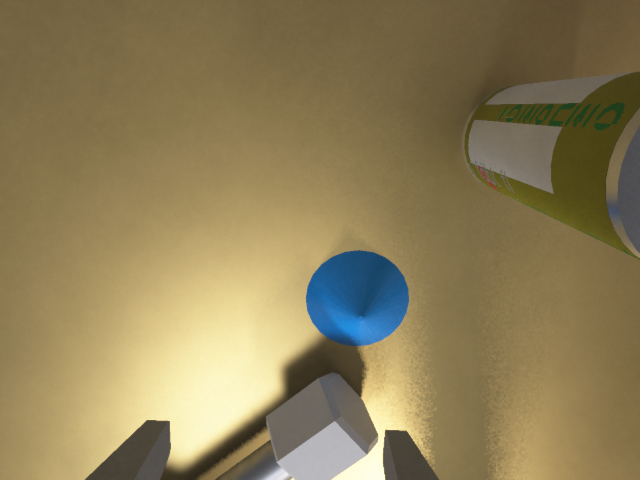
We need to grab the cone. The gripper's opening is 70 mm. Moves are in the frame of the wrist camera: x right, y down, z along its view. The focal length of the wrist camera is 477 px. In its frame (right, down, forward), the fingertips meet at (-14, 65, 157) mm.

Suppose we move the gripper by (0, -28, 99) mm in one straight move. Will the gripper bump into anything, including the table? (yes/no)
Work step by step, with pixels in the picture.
Path of the gripper's tip: (277, 438) to (294, 309)
Height above the table: 116 mm to 13 mm
After 91 mm, a finger hits the cone at (363, 319).
Answer: yes

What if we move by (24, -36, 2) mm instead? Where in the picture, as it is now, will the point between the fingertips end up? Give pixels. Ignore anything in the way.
(350, 327)

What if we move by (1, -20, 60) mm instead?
(290, 340)

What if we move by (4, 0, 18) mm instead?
(293, 418)
